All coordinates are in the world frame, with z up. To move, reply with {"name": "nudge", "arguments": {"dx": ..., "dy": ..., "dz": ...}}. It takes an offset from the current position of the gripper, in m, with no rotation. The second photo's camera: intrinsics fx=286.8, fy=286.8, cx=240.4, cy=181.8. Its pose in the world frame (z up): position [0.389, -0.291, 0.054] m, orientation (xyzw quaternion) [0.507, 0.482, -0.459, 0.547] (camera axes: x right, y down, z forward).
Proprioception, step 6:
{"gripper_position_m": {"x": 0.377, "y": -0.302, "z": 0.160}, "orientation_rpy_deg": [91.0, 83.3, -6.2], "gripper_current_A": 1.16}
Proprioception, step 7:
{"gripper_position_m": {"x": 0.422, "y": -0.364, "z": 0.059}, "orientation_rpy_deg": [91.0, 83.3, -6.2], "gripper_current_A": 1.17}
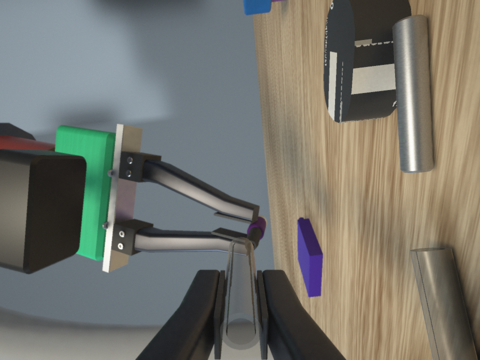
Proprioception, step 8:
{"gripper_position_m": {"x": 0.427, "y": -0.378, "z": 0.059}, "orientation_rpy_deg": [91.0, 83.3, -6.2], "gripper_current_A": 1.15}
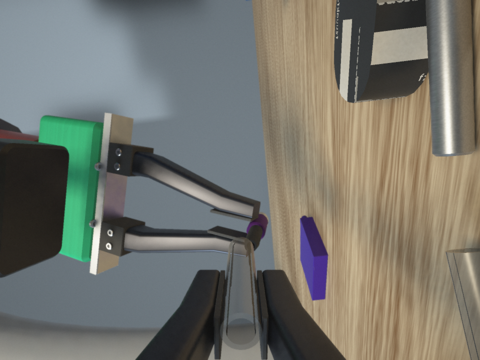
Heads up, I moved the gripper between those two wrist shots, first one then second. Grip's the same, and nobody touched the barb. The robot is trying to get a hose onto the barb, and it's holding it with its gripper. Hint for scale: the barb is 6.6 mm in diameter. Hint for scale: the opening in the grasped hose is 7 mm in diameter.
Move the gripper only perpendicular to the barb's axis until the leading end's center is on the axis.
{"name": "nudge", "arguments": {"dx": 0.001, "dy": 0.000, "dz": -0.003}}
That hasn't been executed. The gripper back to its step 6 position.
{"name": "nudge", "arguments": {"dx": -0.050, "dy": 0.076, "dz": 0.101}}
